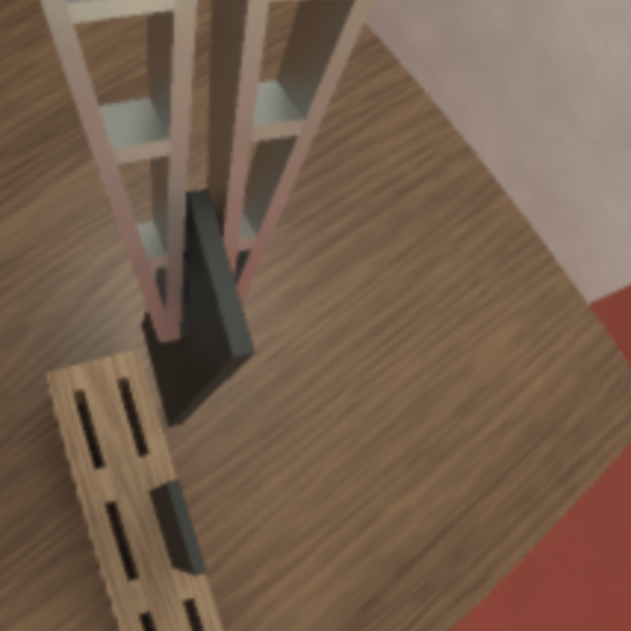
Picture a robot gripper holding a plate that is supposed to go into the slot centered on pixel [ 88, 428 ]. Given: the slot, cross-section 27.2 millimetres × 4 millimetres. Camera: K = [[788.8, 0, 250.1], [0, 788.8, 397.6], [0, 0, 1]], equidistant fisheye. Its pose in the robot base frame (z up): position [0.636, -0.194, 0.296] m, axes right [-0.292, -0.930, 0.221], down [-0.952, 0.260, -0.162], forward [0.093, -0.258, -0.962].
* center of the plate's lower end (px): [161, 374]
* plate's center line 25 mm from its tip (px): [173, 352]
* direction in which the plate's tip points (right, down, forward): [-0.22, 0.16, 0.96]
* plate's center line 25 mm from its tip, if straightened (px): [174, 352]
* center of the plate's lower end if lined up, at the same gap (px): [94, 393]
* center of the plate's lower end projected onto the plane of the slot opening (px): [138, 414]
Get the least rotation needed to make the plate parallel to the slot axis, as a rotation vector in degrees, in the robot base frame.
[0, 0, 0]
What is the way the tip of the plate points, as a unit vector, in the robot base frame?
[0.00, 0.00, -1.00]
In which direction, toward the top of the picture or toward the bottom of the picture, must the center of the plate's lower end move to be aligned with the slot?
down
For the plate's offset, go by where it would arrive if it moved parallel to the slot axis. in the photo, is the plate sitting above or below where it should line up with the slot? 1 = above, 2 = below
1
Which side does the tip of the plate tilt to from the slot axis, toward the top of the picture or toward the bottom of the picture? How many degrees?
0°
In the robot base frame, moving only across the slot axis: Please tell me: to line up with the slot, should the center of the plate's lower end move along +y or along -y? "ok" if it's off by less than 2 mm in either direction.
+y
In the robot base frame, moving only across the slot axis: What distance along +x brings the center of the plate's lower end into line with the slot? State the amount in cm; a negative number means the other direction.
-0.02
